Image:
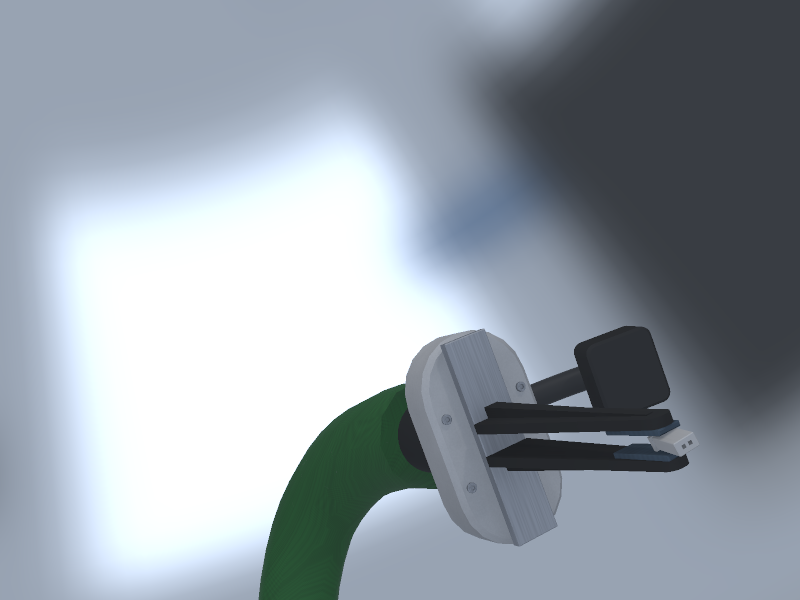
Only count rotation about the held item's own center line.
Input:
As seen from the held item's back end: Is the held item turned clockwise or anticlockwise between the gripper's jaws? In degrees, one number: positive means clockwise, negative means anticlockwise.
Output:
9
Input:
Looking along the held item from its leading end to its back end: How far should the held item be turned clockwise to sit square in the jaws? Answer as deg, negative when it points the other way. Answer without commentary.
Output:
9
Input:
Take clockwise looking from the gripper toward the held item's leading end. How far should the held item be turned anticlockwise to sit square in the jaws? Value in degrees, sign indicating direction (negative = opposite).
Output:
9
